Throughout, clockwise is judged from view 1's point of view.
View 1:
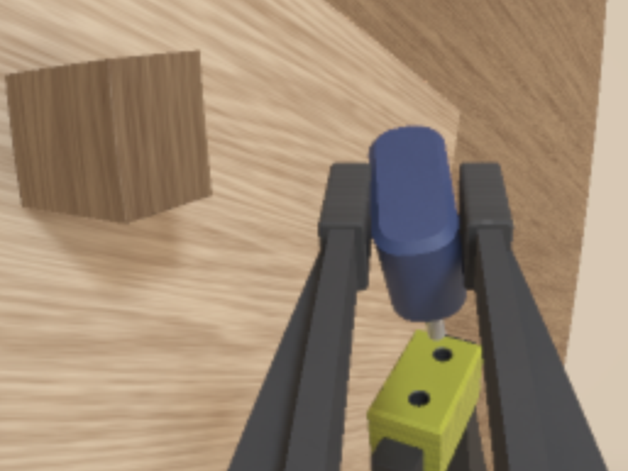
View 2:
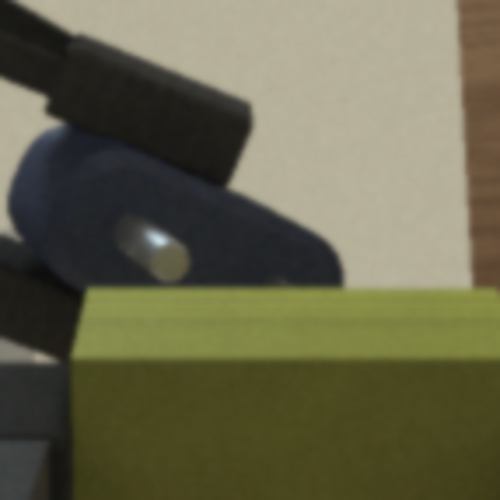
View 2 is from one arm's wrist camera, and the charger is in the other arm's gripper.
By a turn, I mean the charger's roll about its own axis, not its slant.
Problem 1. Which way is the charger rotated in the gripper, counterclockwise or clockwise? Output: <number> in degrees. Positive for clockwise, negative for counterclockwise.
-4
